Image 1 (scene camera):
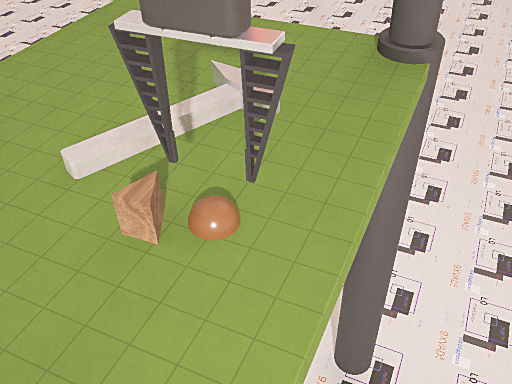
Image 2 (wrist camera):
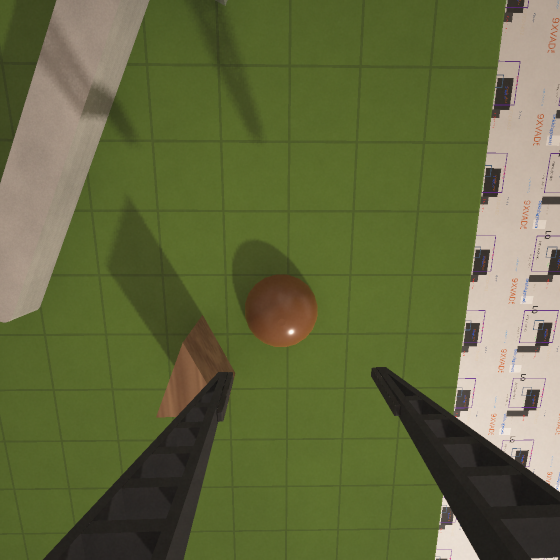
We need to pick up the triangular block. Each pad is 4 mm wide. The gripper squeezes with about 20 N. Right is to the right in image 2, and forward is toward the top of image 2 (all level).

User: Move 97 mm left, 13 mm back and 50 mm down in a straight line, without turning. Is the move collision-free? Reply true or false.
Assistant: false
